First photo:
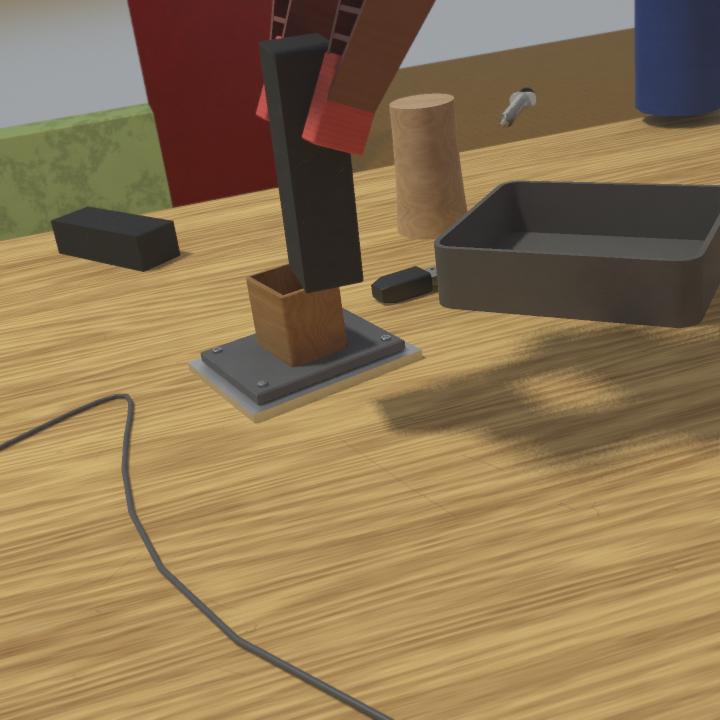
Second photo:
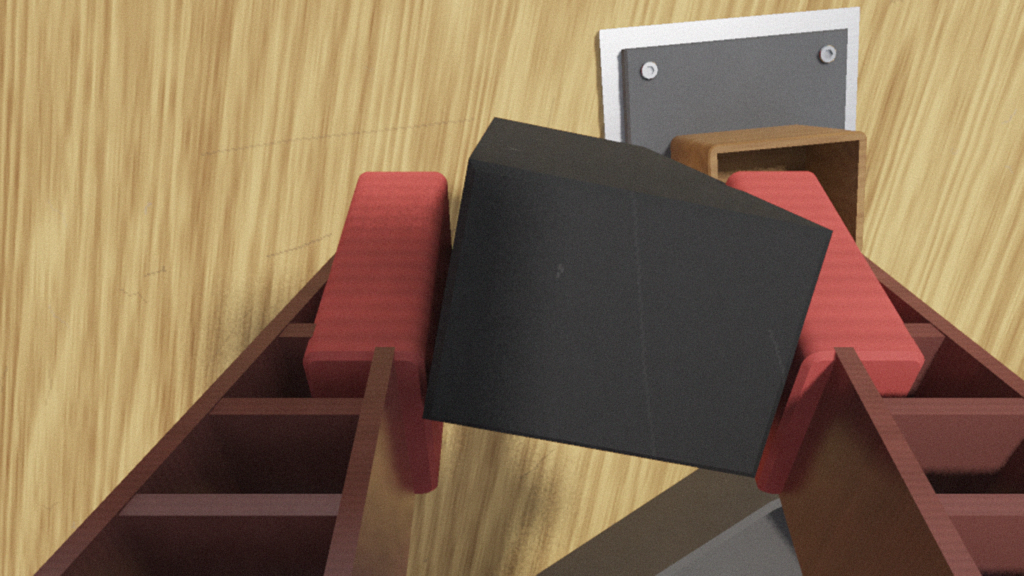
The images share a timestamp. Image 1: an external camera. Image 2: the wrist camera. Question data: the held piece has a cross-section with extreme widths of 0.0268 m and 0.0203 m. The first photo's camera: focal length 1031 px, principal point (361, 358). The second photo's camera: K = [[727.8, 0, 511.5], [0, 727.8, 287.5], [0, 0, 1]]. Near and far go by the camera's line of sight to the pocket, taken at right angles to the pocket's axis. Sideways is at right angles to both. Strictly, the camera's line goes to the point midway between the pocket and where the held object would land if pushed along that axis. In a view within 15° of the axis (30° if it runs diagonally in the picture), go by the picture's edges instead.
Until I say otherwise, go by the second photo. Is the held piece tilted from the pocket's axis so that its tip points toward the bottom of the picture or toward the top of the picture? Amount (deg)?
1 degree up

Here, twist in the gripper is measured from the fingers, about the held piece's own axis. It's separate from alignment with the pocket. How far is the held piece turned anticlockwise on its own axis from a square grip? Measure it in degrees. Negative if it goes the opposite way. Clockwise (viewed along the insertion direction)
-11

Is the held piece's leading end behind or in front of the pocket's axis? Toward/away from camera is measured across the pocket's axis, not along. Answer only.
In front

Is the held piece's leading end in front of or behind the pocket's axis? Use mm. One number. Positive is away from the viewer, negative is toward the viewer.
-46.8

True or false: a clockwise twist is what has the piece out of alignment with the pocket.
True

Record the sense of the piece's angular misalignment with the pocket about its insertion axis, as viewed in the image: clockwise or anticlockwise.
clockwise

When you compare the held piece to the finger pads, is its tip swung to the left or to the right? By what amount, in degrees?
0 degrees

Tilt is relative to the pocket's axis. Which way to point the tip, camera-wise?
Toward the camera.

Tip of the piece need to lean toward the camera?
Yes
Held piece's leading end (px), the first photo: (325, 274)
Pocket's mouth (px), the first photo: (291, 277)
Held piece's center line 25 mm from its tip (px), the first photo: (317, 206)
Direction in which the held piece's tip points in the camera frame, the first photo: [0.09, 0.88, 0.46]
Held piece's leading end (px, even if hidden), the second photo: (557, 188)
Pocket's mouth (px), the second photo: (787, 202)
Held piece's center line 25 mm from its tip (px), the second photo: (567, 211)
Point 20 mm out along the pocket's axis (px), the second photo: (833, 218)
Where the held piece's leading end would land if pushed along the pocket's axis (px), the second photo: (548, 177)
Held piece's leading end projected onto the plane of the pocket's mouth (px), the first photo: (332, 319)

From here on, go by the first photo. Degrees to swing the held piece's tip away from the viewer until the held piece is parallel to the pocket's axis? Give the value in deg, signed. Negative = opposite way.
-2

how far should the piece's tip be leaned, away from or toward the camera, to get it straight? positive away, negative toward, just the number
-2°
